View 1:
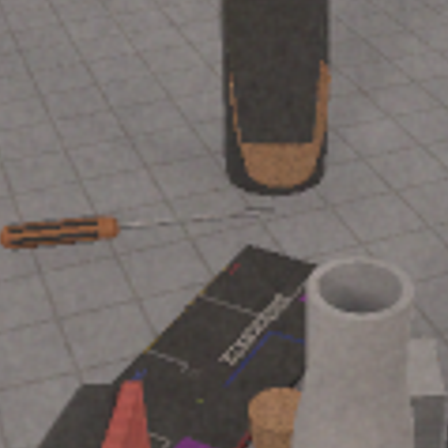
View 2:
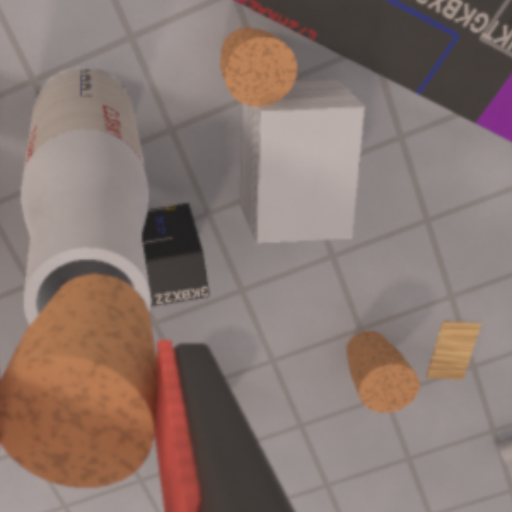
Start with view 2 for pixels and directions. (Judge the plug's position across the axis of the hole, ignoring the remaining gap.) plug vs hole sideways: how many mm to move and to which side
2.4 mm, left

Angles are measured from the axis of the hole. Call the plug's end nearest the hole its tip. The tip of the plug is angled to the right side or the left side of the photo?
It is angled to the right side.

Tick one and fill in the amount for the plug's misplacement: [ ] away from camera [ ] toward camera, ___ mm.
Toward camera, 20.1 mm

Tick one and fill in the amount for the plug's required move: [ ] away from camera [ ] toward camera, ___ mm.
Away from camera, 20.1 mm
